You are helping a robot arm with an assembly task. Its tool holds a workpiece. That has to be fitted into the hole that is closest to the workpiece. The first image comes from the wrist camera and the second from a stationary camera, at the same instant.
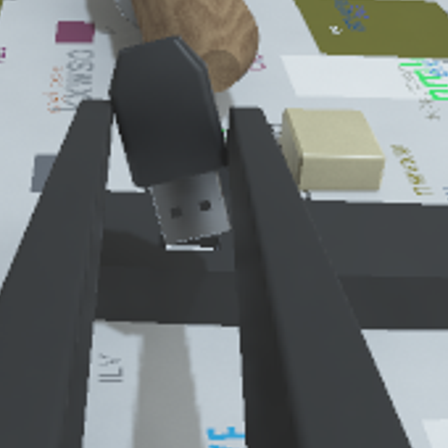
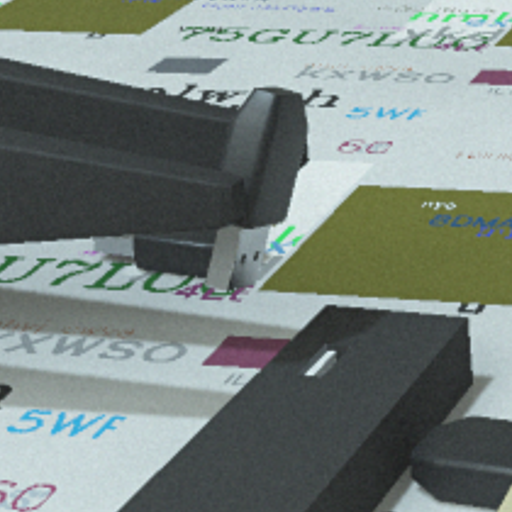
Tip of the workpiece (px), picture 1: (198, 233)
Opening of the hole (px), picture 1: (189, 242)
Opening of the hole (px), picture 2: (324, 359)
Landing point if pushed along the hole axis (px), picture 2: (238, 352)

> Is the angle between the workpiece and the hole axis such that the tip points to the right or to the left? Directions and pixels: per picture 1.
Right

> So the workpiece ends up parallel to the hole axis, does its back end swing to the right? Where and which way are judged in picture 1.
Yes
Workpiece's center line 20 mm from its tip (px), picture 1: (171, 129)

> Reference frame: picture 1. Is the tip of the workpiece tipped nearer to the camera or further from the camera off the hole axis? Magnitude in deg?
Nearer, 12°

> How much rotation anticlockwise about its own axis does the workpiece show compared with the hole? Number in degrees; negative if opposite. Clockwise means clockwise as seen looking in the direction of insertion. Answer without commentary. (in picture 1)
0
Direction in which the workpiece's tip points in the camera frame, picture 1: [0.25, 0.94, 0.22]
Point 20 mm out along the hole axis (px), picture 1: (196, 155)
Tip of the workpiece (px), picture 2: (230, 285)
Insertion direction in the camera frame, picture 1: [-0.05, 0.90, 0.44]

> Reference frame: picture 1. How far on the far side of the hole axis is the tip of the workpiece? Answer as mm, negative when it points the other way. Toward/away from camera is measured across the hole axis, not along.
-16.6

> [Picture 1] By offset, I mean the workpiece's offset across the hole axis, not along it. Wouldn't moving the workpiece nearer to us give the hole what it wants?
No
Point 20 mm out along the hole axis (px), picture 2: (314, 255)
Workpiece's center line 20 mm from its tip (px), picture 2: (257, 176)
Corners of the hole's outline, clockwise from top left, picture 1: (159, 234), (219, 237), (220, 250), (158, 248)
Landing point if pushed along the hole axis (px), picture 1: (193, 292)
